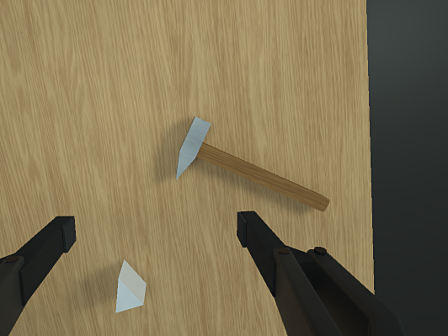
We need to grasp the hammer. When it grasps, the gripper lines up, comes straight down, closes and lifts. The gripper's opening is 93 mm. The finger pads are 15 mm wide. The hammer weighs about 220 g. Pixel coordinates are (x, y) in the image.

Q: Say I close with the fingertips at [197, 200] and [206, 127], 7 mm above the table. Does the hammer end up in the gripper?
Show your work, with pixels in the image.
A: Way in: a finger hits the hammer at [209, 128].
Answer: No
